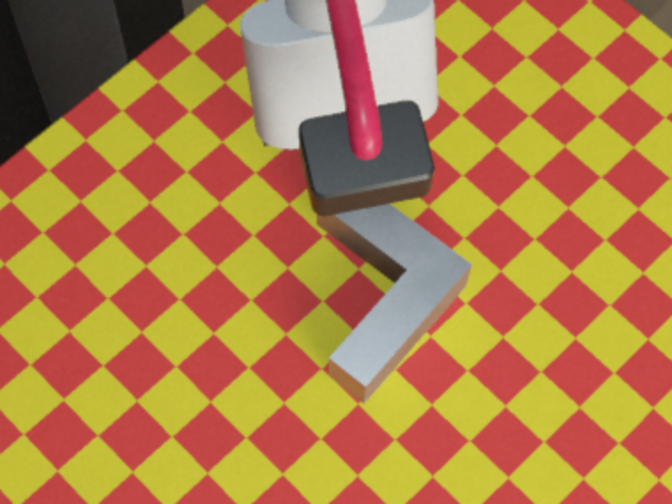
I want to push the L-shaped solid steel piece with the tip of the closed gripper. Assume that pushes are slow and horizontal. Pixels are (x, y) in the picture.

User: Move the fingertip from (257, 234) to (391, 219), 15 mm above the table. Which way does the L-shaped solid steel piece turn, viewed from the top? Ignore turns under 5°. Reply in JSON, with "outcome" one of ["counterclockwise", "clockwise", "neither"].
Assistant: {"outcome": "clockwise"}
